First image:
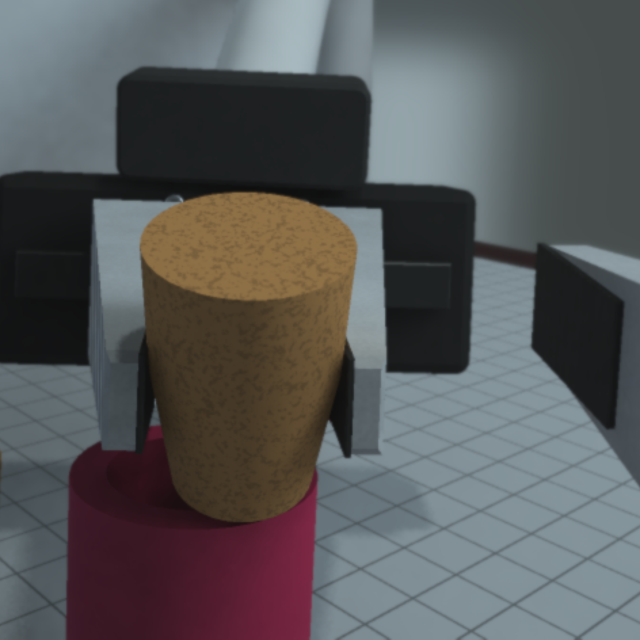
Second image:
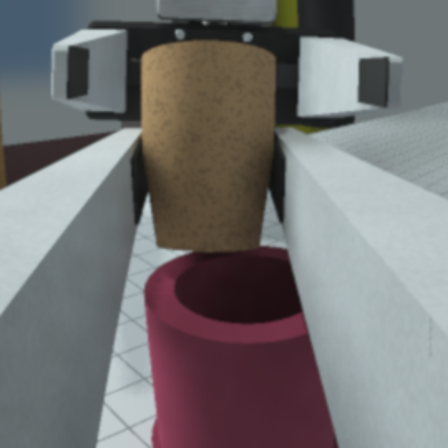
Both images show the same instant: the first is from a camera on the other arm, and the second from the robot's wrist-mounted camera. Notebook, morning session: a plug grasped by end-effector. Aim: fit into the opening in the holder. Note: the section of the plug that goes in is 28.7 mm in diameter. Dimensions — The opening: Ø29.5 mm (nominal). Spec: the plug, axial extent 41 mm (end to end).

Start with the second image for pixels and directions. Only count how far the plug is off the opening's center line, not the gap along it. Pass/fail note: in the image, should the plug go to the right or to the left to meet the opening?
To the right
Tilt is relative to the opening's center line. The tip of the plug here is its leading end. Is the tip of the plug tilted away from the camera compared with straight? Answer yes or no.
no
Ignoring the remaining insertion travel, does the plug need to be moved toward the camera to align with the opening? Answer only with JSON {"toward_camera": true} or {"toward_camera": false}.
{"toward_camera": true}
